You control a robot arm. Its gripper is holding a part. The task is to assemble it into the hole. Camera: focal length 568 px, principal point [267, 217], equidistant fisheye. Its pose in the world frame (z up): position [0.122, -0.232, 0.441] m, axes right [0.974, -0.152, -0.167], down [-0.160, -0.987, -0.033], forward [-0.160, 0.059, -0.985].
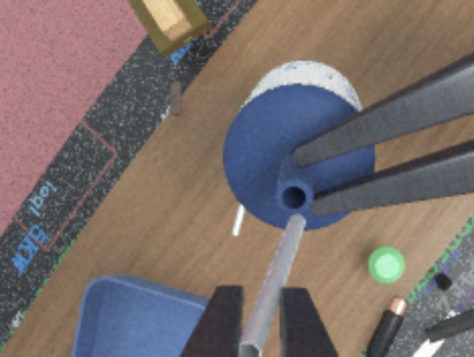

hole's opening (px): [294, 197]
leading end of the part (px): [297, 221]
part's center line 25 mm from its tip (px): [285, 253]
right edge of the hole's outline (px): [306, 199]
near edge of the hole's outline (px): [295, 186]
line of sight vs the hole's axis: 20°
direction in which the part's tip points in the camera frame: [0.18, -0.36, 0.91]
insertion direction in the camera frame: [0.09, -0.38, 0.92]
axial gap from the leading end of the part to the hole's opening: 6.1 mm
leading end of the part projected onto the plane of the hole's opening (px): [298, 215]
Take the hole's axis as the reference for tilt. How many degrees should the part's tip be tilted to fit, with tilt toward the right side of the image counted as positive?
-6°
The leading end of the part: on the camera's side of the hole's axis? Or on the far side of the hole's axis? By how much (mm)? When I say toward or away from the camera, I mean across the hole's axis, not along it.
6.0 mm to the far side
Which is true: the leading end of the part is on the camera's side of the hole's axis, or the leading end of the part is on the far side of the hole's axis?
far side
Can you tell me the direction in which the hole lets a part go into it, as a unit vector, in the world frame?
[0.00, 0.41, -0.91]
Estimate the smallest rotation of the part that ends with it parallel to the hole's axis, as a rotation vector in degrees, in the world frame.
[2, 5, 2]
